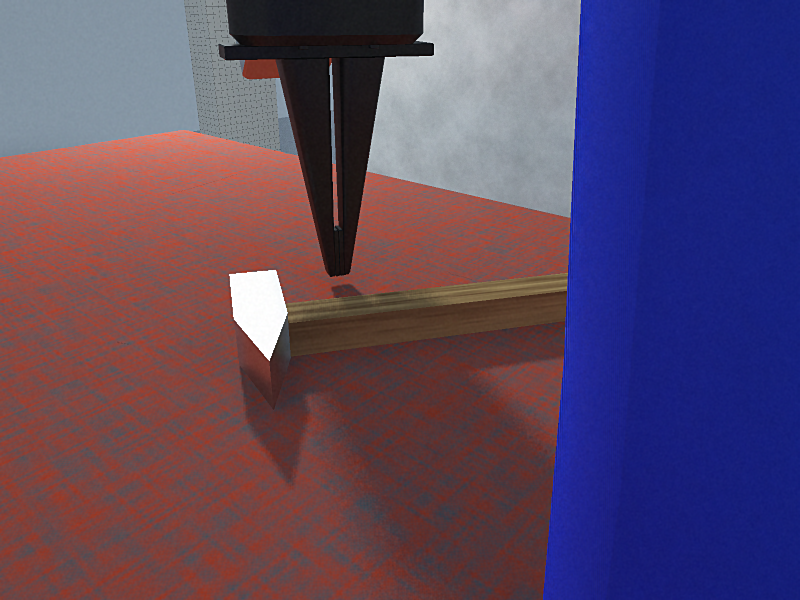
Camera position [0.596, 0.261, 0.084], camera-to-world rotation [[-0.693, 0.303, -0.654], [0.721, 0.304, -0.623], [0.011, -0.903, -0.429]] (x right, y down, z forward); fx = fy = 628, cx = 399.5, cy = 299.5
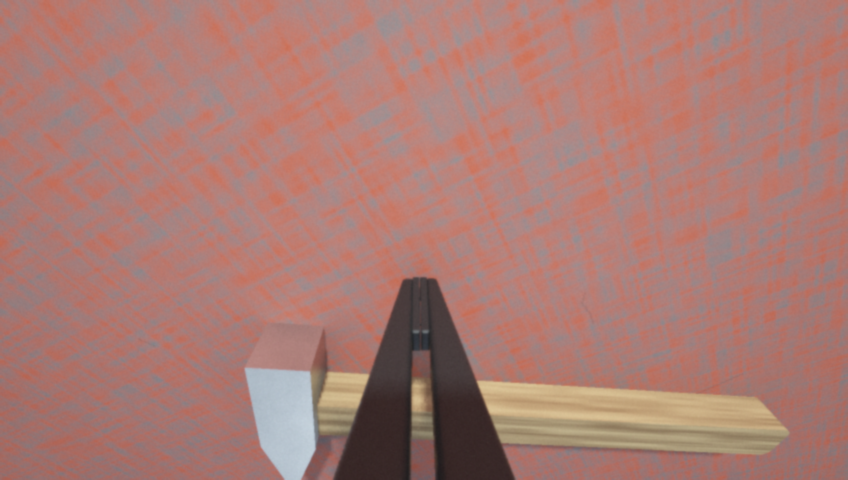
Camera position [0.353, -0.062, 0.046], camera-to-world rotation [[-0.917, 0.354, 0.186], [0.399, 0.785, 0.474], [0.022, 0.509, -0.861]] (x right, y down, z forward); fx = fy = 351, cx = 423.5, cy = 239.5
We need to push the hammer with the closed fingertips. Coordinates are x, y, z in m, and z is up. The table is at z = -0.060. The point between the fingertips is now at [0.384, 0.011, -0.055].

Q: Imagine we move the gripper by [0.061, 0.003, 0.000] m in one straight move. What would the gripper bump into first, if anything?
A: The hammer

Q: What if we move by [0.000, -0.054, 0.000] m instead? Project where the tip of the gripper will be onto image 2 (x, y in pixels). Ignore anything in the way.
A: [344, 152]

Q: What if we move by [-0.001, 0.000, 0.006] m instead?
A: [421, 295]
